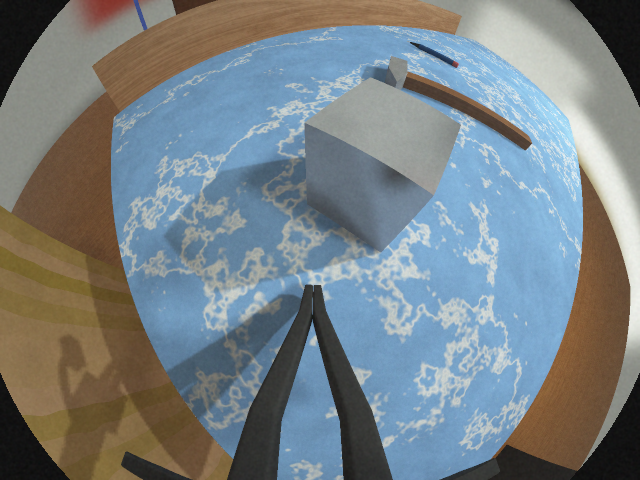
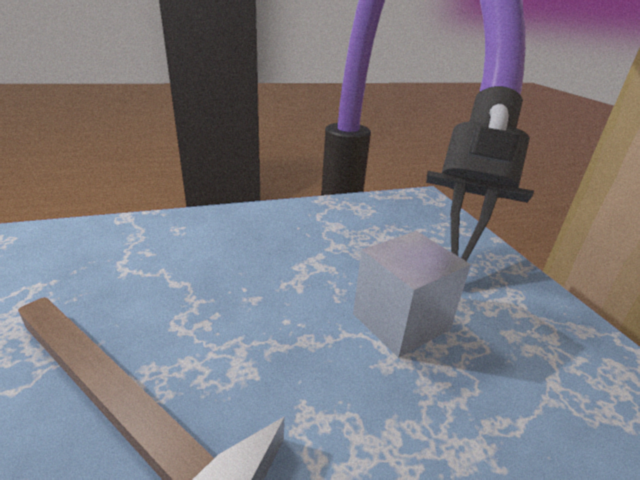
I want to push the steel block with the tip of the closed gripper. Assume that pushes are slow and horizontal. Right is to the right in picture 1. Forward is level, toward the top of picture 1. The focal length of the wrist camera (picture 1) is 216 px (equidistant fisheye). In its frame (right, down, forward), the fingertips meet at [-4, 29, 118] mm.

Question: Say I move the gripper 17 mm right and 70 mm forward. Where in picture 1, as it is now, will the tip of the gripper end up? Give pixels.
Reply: [339, 185]

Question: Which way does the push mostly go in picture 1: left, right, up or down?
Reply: up

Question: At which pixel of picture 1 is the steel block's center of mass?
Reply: [379, 164]

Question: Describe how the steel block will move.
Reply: It slides, and turns clockwise by about 25° (seen from above).

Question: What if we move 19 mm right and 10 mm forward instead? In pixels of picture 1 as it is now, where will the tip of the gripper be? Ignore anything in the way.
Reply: [345, 274]
